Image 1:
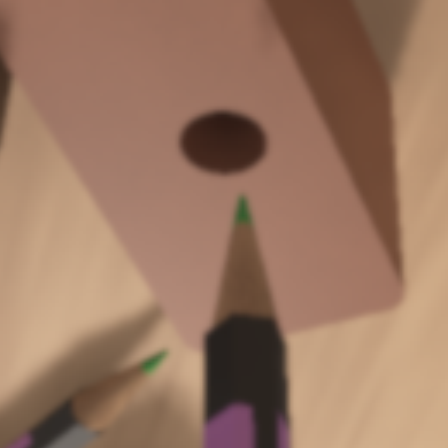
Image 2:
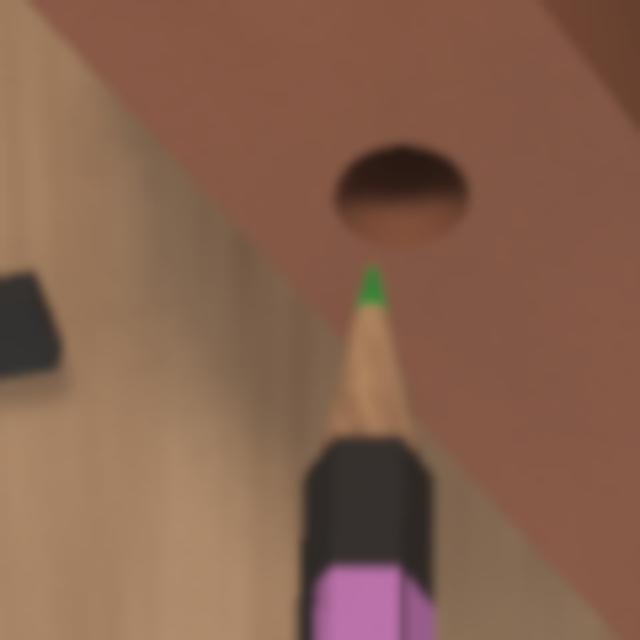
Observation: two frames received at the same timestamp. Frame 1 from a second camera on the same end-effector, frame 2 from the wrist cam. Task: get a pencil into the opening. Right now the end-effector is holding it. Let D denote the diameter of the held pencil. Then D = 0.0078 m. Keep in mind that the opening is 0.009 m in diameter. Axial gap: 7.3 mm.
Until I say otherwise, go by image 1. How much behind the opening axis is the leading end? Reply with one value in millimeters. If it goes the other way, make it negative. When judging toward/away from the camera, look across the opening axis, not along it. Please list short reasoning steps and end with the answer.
Image 1: leading end at (242, 197), opening at (223, 143)
Image 2: leading end at (372, 270), opening at (401, 197)
Let g be the gap along the axis, d the offset away from image 1's camera, and s the offset to the right in image 1
s ≈ 2.1 mm
In image 1 it looks 5.3 mm out along the axis: 0.69 g + 0.73 d - 0.01 s = 5.3
In image 2 it looks 4.6 mm out along the axis: 0.65 g - 0.76 d + 0.11 s = 4.6
Solving: g = 7.2 mm, d = 0.4 mm
So: 0.4

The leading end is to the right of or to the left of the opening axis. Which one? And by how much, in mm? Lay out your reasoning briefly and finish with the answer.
Leading end at (242, 197), opening at (223, 143)
Gap along the axis ≈ 7.3 mm
Pushed straight in, it lands at (243, 146)
Its miss has a component of 20.4 px to the right
Scale that way ≈ 9.83 px/mm
Offset = 20.4 / 9.83 = 2.1 mm
So: 2.1 mm right

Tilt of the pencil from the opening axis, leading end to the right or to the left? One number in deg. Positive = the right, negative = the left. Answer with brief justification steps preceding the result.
Leading end at (242, 197)
20 mm back along its center line: (246, 354)
If it were straight, that would be at (238, 353)
The difference has a component of 8.0 px to the right
At about 11.04 px/mm, that's 8.0 / 11.04 = 0.7 mm
Its rear end leans asin(0.7 / 20) = 2° that way, so its leading end points to the left
So: -2
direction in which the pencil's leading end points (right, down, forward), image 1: [-0.06, -0.70, 0.71]
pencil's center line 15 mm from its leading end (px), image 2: (369, 437)
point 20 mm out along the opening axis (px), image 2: (412, 409)
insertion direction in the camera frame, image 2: [-0.05, -0.65, 0.76]
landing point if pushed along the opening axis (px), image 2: (370, 197)

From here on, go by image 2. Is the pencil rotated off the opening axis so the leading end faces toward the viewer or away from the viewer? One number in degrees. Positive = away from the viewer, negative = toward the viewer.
0
